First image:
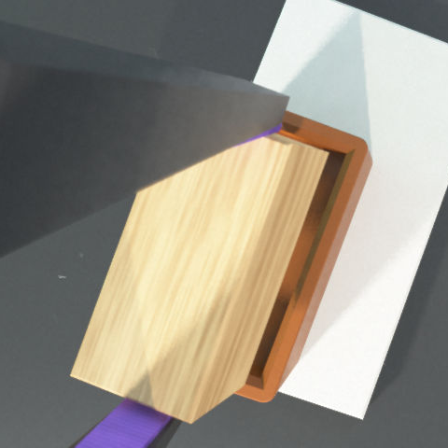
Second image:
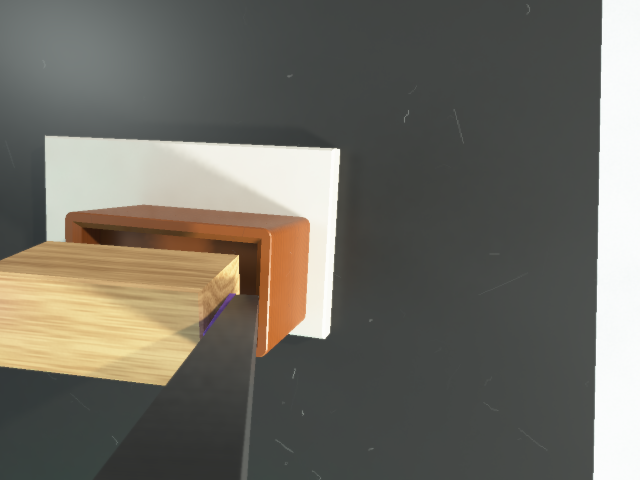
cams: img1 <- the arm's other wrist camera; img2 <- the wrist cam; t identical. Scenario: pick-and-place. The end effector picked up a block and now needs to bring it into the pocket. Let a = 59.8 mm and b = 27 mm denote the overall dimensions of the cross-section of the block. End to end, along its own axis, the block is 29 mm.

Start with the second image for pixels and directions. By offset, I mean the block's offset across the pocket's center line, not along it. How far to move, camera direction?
0.8 mm away from the camera.
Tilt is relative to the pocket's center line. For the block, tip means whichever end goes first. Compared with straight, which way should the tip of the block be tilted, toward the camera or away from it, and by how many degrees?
Toward the camera, 2°
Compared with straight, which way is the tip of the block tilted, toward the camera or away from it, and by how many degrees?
Away from the camera, 2°
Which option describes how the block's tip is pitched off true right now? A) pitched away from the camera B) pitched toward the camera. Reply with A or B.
A
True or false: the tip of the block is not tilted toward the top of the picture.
False
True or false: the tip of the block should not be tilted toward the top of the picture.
True
